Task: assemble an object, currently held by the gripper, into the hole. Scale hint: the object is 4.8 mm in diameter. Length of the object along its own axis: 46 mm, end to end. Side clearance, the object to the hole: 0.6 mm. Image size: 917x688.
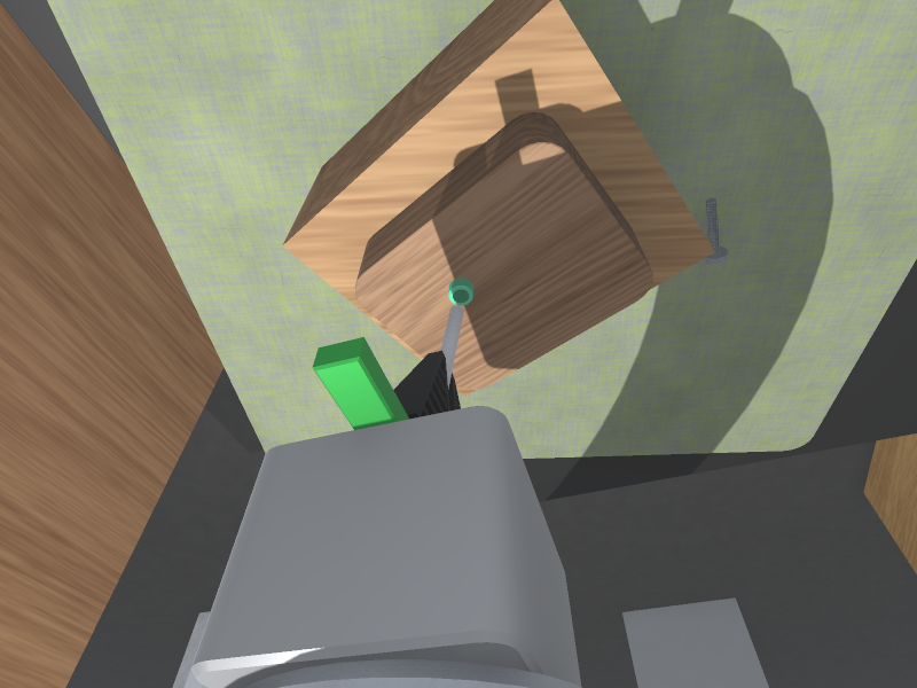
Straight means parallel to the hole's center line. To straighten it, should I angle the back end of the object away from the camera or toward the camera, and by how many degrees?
Away from the camera, 5 degrees

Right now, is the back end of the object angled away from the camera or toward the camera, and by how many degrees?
Toward the camera, 5 degrees

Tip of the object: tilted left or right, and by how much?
Right by 6°

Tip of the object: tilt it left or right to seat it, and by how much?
Left by 6°

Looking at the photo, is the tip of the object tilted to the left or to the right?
To the right.

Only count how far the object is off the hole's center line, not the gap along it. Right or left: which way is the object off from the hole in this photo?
It's off to the left.

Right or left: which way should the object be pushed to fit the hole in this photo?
It should be pushed to the right.

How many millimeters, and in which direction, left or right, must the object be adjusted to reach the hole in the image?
1.3 mm, right

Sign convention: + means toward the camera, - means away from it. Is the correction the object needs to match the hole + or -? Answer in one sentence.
The correction is +.

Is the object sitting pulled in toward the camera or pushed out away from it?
Pushed out away from the camera, 1.8 mm.
